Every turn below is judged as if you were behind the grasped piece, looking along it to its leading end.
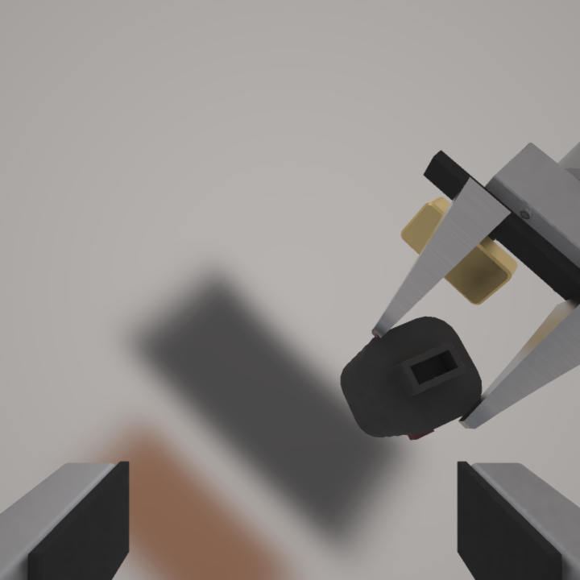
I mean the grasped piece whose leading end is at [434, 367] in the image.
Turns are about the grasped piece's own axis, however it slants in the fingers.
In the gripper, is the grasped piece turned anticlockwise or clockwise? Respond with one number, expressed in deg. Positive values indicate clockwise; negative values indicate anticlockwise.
-20

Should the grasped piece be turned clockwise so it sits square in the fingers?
Yes
